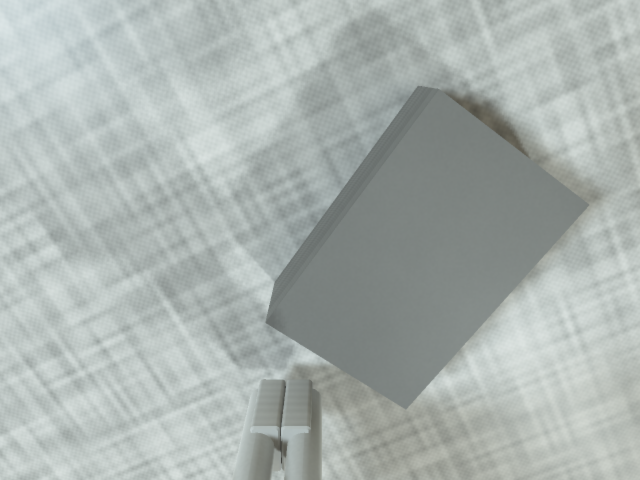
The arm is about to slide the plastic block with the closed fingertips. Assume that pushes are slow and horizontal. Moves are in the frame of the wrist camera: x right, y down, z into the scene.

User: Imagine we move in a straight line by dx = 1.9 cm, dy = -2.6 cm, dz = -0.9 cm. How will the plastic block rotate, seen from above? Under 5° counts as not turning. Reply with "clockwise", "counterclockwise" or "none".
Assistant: none

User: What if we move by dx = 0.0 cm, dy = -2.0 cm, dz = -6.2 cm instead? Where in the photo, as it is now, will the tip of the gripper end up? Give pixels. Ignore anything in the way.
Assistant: (260, 391)

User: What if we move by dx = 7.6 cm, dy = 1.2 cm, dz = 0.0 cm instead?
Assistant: (559, 441)

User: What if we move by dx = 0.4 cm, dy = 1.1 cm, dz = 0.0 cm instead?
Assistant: (299, 438)
